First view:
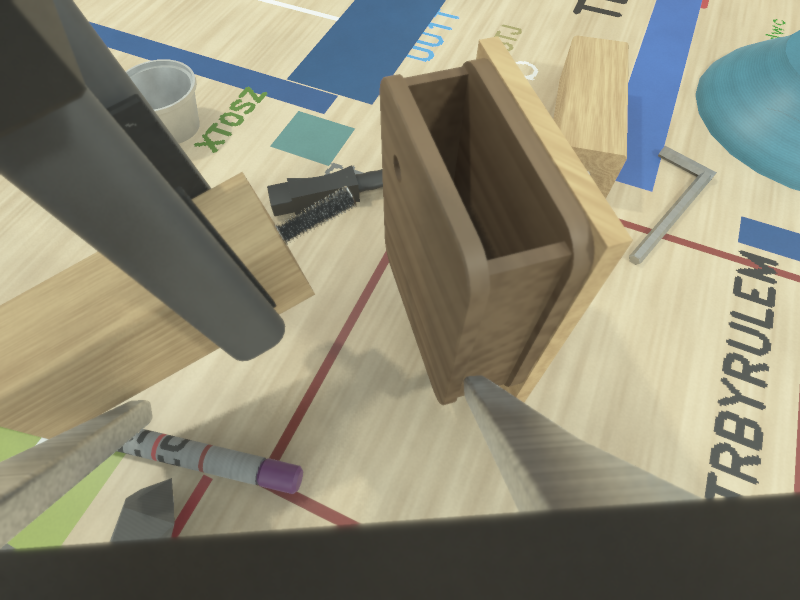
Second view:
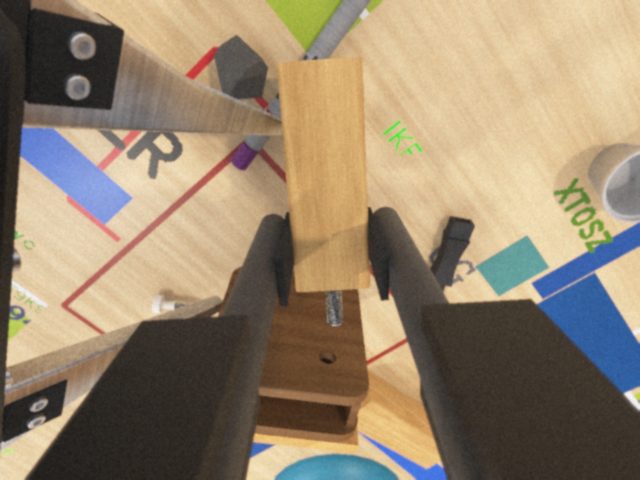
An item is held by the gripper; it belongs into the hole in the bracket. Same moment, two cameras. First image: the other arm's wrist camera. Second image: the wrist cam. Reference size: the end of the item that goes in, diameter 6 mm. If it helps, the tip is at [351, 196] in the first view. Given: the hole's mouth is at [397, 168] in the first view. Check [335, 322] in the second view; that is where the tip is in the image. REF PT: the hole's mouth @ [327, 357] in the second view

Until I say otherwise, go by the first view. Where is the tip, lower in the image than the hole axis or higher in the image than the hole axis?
Lower

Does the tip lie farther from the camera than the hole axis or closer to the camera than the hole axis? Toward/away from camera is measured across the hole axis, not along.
Farther

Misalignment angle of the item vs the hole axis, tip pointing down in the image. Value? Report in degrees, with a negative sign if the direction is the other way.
-16

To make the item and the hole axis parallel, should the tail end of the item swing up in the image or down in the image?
Up
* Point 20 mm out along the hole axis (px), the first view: [314, 186]
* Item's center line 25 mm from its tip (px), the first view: [261, 245]
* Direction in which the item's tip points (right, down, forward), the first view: [0.86, -0.50, 0.10]
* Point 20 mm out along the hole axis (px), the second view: [337, 316]
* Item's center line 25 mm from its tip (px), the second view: [331, 261]
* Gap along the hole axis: 11.6 mm
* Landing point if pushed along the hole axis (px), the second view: [329, 344]
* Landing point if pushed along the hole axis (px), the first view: [396, 186]

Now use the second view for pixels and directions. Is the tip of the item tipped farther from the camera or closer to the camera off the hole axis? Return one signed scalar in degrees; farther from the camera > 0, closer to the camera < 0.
-7

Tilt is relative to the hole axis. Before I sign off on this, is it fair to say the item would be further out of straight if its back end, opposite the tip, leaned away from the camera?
Yes
